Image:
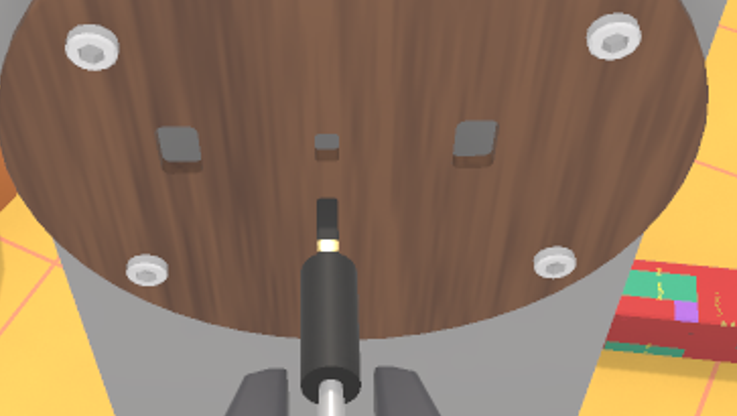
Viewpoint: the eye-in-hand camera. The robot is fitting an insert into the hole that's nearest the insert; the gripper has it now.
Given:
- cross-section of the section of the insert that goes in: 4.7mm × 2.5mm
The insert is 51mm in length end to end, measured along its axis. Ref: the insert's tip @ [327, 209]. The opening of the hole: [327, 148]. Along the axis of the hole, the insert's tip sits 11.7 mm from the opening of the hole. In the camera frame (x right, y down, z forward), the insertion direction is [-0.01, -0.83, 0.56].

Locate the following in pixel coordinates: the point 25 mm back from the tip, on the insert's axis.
[331, 399]
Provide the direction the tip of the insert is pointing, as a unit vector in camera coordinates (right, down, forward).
[-0.01, -0.85, 0.53]
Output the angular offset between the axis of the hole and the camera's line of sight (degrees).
50°
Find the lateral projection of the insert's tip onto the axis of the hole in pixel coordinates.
[328, 221]
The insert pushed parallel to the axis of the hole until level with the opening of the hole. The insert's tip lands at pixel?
[325, 134]
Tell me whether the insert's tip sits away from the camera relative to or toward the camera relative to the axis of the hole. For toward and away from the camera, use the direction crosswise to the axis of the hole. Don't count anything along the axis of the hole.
toward
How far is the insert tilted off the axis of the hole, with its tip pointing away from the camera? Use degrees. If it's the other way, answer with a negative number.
-2
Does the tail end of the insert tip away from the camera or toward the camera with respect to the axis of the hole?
away
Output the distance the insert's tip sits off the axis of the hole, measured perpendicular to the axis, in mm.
3 mm
